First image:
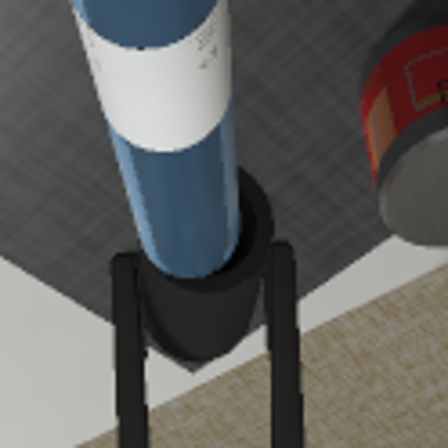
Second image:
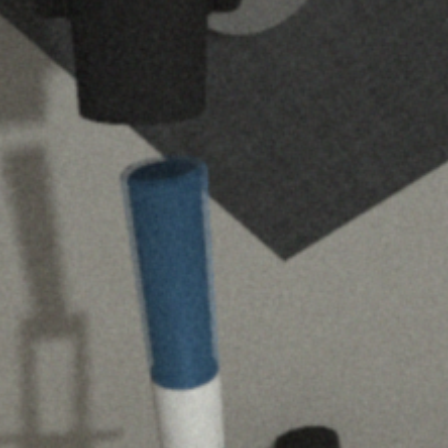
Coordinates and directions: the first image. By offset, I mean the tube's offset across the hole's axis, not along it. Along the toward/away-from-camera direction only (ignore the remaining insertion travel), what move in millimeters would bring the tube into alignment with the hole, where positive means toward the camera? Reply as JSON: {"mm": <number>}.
{"mm": -5.5}
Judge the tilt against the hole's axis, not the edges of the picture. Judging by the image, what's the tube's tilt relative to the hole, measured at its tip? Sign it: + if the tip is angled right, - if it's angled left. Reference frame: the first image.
6°
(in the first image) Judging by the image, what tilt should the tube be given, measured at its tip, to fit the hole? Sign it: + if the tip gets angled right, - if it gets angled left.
-6°
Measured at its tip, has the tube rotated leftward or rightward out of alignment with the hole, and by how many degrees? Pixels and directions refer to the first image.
Rightward, 6°
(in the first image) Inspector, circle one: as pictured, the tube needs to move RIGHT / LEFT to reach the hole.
Right
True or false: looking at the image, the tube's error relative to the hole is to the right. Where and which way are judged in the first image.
False
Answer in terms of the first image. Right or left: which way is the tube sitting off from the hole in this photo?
left
